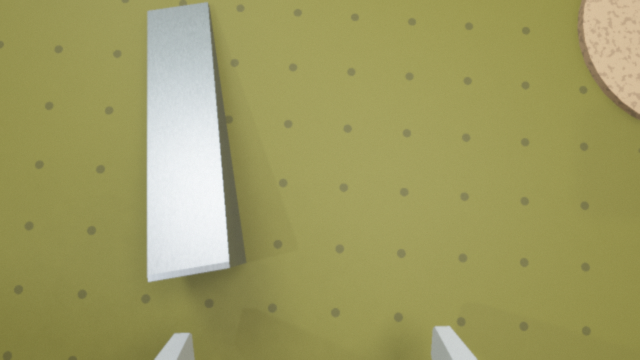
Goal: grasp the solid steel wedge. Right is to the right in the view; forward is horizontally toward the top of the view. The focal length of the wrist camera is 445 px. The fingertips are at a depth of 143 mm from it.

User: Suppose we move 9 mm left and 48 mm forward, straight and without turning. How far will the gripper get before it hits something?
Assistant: About 18 mm
